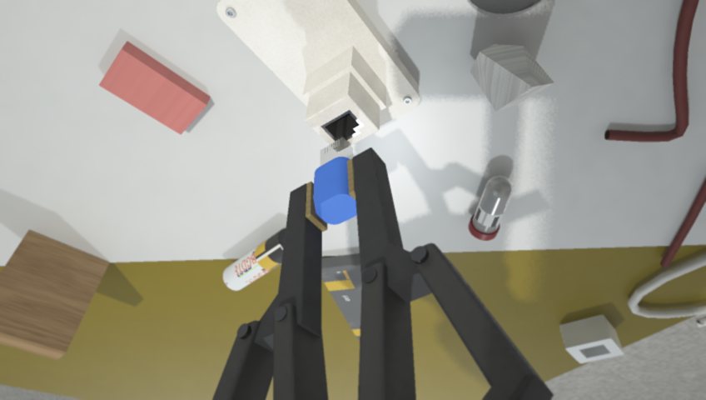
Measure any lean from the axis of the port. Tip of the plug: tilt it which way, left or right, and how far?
5° to the right
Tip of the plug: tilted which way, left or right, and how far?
5° to the left
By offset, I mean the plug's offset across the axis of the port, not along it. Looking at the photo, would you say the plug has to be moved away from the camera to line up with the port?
No
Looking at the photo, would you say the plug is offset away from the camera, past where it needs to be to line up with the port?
Yes
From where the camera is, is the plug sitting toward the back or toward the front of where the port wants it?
back
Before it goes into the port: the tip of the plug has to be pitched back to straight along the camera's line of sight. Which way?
Toward the lens
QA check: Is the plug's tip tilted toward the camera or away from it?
The tip is tilted 4° away from the camera.
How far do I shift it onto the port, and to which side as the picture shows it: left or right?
1.3 mm to the right
